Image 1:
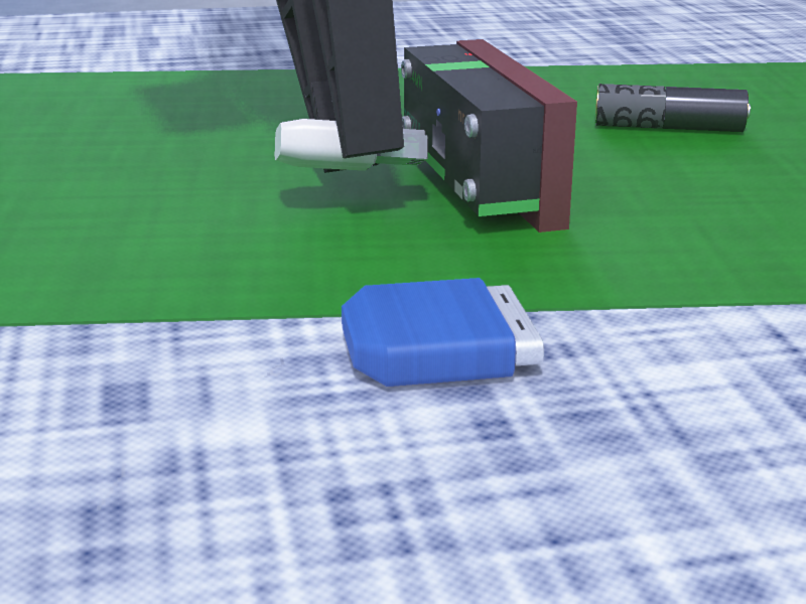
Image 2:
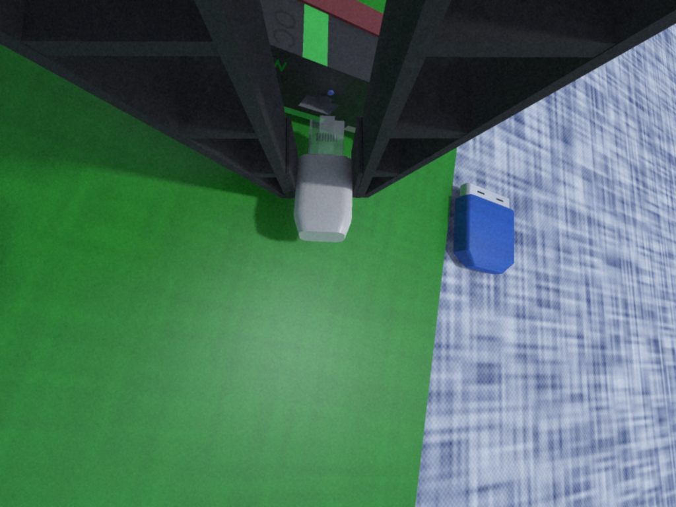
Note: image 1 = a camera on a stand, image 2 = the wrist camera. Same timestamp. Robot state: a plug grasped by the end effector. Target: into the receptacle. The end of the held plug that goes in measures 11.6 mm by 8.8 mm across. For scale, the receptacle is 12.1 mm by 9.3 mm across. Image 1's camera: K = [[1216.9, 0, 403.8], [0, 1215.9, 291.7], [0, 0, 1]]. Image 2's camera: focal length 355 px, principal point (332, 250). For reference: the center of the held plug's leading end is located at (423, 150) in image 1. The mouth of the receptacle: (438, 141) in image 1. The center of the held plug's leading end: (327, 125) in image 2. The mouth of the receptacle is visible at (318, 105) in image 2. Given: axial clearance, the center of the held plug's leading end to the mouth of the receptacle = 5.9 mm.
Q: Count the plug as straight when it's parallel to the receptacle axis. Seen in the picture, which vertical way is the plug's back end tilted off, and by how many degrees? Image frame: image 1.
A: Up, 8.1°

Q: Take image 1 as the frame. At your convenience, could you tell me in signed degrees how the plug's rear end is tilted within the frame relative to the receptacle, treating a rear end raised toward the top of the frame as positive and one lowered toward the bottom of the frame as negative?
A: +8.1°

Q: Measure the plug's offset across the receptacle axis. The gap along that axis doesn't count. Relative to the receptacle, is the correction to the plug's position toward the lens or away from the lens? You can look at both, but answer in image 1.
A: Away from the lens

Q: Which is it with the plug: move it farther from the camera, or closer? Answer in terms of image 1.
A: Move it farther from the camera, 3.5 mm.

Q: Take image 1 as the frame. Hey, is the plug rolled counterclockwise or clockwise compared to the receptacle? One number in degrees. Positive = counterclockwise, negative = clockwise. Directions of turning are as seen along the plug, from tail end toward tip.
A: 27.4

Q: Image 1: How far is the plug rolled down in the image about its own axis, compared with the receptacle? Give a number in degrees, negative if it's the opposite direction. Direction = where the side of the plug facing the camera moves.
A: -27.4

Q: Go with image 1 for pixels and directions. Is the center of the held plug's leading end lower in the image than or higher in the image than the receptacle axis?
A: Lower

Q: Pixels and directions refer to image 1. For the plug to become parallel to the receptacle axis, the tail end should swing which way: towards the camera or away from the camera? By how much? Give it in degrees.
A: Towards, 2.6 degrees

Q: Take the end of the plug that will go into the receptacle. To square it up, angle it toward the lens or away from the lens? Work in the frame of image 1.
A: Away from the lens
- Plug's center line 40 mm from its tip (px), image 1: (282, 142)
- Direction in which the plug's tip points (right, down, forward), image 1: [0.97, 0.04, 0.22]
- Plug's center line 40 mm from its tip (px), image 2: (322, 232)
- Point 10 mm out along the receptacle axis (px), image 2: (318, 132)
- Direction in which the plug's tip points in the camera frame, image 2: [0.04, -0.95, 0.31]
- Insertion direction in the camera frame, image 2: [0.02, -0.99, 0.17]
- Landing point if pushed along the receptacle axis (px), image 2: (327, 110)
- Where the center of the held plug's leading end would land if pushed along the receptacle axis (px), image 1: (442, 149)
